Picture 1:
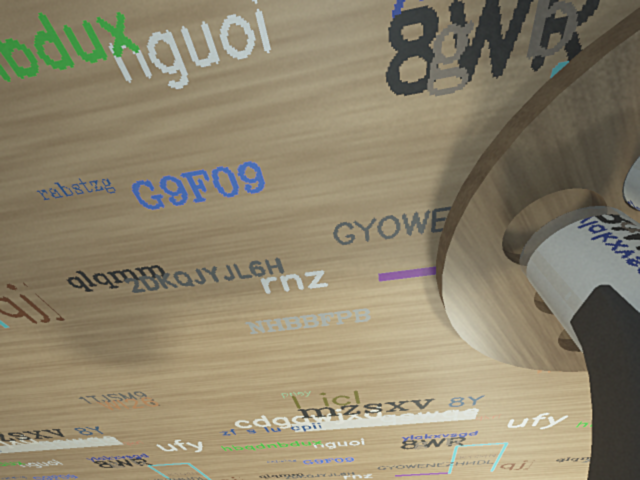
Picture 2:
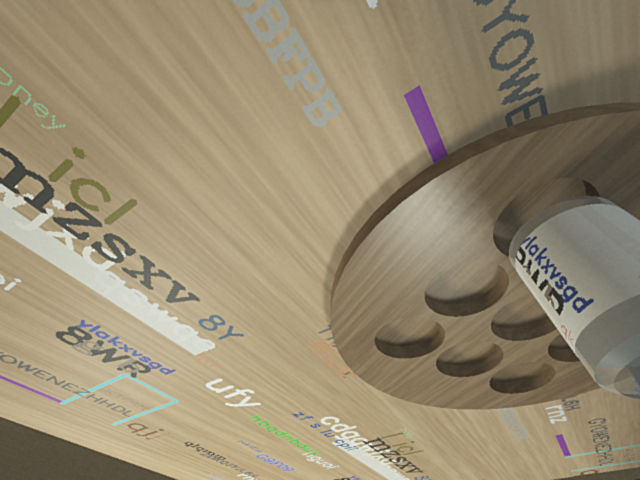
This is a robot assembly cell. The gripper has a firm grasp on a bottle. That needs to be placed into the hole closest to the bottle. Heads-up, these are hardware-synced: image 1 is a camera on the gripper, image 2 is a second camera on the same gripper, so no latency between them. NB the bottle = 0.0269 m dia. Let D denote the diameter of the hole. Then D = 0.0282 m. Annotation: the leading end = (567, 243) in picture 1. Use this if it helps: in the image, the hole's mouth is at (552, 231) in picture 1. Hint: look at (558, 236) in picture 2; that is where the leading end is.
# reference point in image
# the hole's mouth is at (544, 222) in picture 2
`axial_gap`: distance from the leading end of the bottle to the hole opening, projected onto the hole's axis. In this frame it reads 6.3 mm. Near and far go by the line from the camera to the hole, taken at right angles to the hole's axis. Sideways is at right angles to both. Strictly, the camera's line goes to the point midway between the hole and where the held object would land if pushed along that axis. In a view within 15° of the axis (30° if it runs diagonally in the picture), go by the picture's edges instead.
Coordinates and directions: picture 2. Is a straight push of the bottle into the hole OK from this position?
Yes. It's lined up and straight, so guide it straight in.
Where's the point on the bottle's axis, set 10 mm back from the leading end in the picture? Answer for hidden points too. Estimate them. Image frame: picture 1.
(592, 267)
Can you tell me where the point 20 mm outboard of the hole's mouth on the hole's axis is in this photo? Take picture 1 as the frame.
(600, 278)
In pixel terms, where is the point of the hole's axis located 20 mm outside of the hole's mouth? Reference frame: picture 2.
(591, 268)
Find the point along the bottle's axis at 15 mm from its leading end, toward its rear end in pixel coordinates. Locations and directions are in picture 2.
(595, 273)
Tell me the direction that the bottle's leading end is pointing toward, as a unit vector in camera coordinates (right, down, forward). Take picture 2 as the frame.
[0.02, -0.62, 0.79]
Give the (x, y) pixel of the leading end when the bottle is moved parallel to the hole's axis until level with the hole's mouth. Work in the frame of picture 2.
(545, 223)
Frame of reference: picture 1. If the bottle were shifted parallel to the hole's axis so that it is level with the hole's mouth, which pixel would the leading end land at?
(554, 230)
